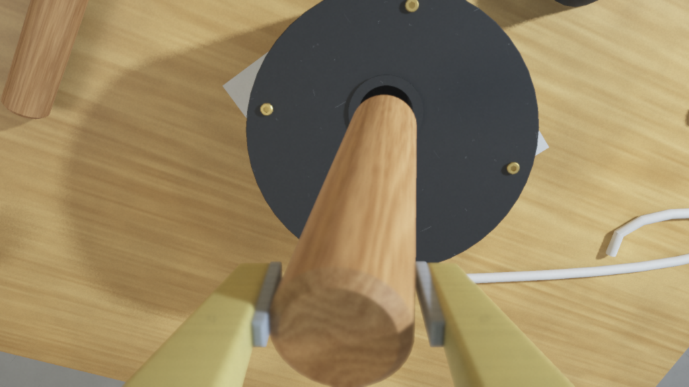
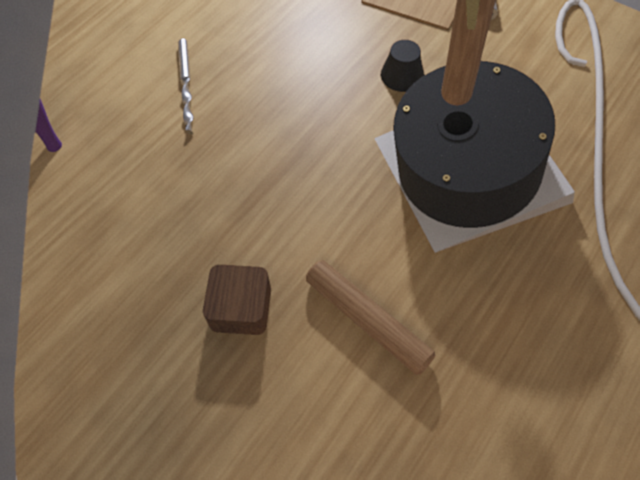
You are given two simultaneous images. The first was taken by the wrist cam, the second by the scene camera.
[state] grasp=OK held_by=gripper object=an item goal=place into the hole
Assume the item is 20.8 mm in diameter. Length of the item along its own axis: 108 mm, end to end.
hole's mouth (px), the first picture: (385, 113)
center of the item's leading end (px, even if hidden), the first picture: (384, 125)
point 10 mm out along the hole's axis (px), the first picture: (386, 117)
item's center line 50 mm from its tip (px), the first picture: (371, 182)
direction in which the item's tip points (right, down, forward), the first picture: [0.12, -0.40, 0.91]
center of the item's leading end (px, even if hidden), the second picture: (456, 93)
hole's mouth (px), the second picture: (457, 123)
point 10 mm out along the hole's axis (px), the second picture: (458, 115)
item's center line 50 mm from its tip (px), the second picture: (465, 48)
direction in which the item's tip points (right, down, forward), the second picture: [0.08, 0.33, 0.94]
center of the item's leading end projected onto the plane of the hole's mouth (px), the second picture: (455, 124)
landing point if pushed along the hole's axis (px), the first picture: (381, 109)
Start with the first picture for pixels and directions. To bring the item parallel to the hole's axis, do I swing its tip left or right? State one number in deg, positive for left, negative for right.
5
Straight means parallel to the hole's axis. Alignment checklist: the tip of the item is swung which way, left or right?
right
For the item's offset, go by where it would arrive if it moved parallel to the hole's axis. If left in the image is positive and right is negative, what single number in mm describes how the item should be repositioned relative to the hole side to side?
-1.6 mm
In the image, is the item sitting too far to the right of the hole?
No
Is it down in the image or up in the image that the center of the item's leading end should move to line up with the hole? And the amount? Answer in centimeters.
down, 0.14 cm
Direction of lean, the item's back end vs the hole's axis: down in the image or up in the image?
down
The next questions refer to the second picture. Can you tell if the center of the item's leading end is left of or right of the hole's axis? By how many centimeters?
left, 0.16 cm
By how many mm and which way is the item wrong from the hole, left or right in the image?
1.6 mm left
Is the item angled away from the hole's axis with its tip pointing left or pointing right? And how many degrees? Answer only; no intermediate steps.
left, 6 degrees
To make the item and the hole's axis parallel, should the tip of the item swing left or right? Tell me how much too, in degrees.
right, 6 degrees
